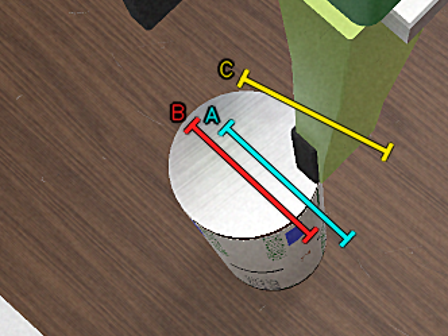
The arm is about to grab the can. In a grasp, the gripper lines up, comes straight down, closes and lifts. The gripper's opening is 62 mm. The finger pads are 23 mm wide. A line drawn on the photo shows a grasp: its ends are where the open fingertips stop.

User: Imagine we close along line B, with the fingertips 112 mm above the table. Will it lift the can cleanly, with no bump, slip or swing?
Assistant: Yes.
